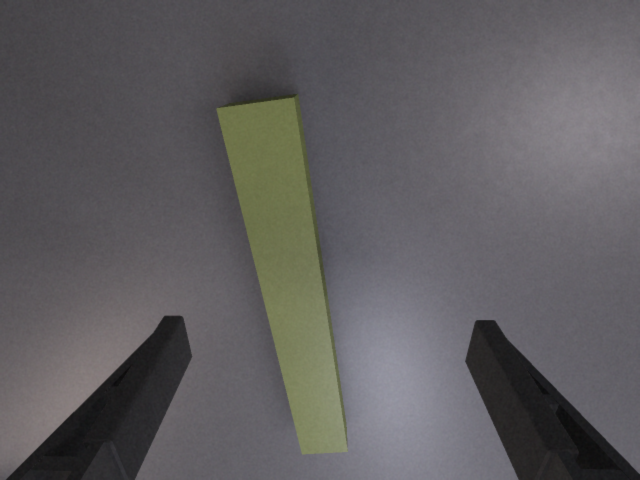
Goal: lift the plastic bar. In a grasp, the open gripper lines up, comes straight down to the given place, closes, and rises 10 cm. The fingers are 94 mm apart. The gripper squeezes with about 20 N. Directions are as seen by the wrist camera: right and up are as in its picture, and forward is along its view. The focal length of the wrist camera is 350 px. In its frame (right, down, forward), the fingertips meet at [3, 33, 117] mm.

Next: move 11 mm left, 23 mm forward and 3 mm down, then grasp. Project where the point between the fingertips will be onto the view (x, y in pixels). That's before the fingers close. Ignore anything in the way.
[299, 330]

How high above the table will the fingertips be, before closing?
20 mm

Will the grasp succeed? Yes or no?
No
